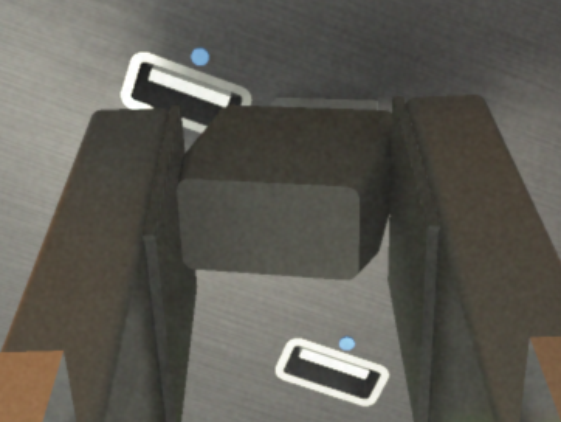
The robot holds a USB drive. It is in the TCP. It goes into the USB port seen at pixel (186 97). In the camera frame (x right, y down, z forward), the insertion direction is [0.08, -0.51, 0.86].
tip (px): [326, 117]
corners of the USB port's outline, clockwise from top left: [141, 59], [244, 96], [230, 134], [128, 98]
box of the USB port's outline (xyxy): [128, 59, 244, 134]
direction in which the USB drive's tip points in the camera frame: [0.23, -0.45, 0.86]
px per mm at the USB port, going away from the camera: 8.0
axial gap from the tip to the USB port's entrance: 1 mm
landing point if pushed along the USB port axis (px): [326, 113]

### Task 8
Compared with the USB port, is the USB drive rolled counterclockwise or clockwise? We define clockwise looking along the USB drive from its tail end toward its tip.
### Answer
counterclockwise

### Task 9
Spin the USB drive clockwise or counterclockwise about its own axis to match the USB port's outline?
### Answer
clockwise

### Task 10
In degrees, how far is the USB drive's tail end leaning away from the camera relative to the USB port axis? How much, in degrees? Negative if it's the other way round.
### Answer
-2.0

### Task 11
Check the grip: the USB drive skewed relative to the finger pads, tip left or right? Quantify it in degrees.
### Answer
right, 11.9°

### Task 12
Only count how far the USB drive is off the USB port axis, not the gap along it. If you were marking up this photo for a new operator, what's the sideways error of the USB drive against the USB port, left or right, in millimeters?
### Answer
Right, 16 mm

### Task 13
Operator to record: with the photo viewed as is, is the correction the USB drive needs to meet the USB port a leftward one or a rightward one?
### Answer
Leftward
